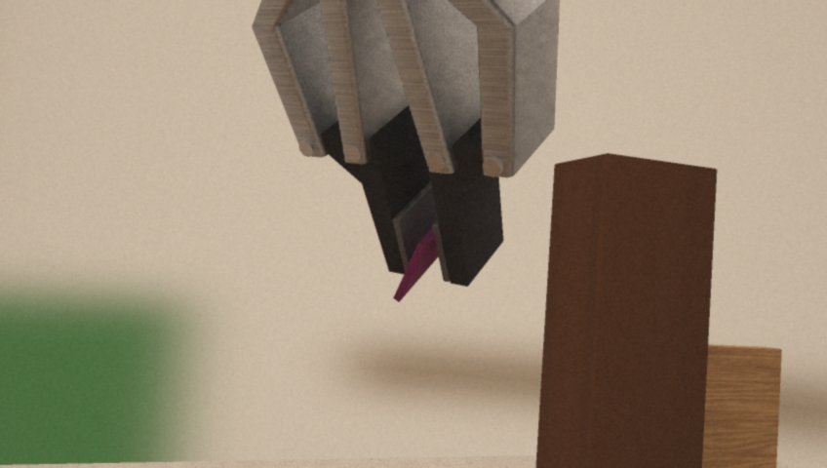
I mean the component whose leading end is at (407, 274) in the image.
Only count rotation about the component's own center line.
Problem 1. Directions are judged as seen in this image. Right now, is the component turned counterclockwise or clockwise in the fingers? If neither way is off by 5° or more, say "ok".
clockwise
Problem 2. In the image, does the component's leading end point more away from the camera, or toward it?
toward
